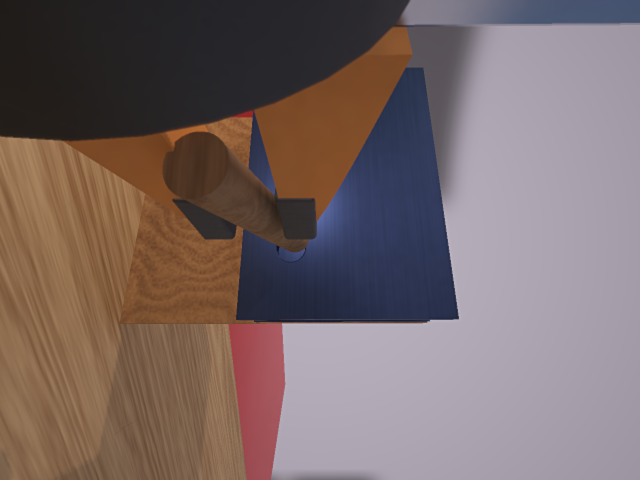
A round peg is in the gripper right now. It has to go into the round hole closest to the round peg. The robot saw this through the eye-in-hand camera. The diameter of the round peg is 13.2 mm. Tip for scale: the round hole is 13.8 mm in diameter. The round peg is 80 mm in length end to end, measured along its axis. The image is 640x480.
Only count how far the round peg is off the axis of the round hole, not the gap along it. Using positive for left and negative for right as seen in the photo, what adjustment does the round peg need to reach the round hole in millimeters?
+3.3 mm

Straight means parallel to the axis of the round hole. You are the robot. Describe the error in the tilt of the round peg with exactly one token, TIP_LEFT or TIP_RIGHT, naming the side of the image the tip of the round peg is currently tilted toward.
TIP_RIGHT

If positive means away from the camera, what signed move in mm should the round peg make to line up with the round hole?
-0.9 mm

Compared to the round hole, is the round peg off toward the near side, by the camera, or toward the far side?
Toward the far side, 0.9 mm.

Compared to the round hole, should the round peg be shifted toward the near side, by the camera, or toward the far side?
Toward the near side, 0.9 mm.

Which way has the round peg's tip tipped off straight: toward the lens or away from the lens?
Away from the lens, by 5°.
